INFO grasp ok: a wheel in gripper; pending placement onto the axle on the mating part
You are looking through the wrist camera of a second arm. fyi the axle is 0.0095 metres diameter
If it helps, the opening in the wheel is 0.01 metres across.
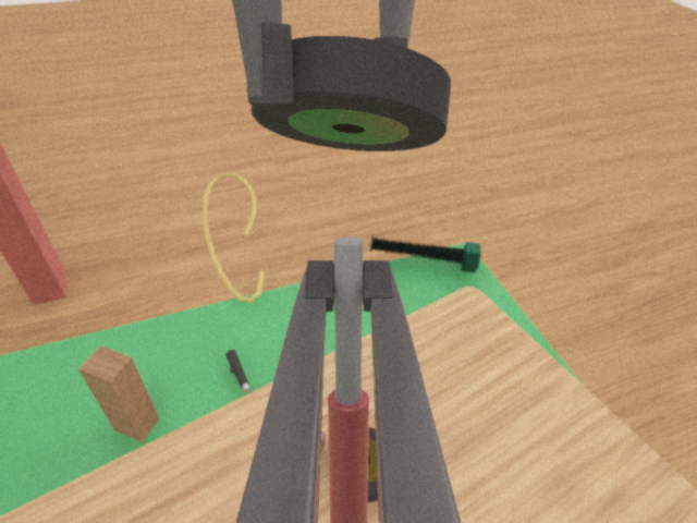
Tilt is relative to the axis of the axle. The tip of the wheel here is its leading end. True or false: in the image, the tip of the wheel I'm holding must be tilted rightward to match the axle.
True
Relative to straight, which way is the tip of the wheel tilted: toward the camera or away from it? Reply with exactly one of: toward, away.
toward
